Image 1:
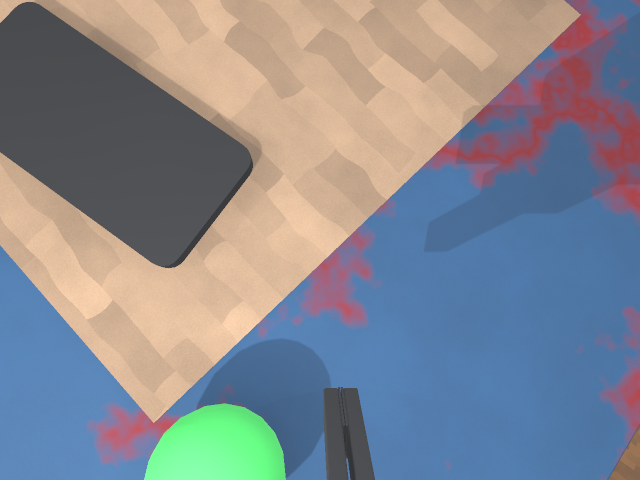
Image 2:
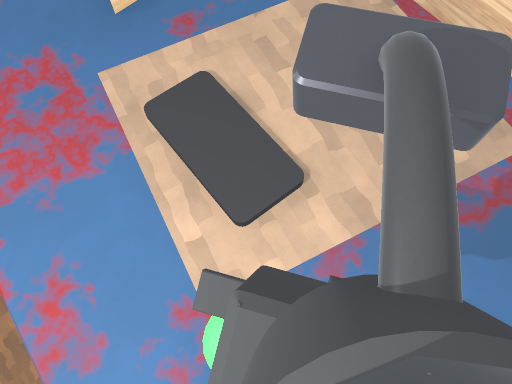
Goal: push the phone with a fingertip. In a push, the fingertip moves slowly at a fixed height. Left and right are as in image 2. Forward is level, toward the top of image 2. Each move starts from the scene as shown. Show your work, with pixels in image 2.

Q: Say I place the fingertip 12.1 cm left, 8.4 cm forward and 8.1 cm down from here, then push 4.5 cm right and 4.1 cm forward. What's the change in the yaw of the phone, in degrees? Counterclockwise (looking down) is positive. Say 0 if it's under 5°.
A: Center of mass: [220, 142]
Path: [174, 213] to [228, 171]
Looking along the push, its line passes 2.8 cm right of the center of mass.
Pushing on the right turns it counterclockwise.
Answer: 16

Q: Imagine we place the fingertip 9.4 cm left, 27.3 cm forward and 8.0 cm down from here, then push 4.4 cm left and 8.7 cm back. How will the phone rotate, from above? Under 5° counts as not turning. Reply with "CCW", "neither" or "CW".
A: Center of mass: [220, 142]
Path: [214, 49] to [165, 117]
Looking along the push, its line passes 6.2 cm right of the center of mass.
Pushing on the right turns it counterclockwise.
Answer: CCW

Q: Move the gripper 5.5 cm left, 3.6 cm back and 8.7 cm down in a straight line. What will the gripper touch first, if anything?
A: Path of the gripper's tip: [336, 285] to [250, 361]
Height above the table: 8.6 cm to -0.2 cm
After 5.4 cm, a finger hits the ball at [280, 332].
Answer: The ball

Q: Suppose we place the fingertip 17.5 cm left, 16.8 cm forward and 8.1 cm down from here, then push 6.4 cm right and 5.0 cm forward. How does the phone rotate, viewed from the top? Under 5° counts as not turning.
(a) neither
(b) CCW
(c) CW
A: Center of mass: [220, 142]
Path: [126, 133] to [196, 90]
Looking along the push, its line passes 6.5 cm left of the center of mass.
Pushing on the left turns it clockwise.
Answer: c
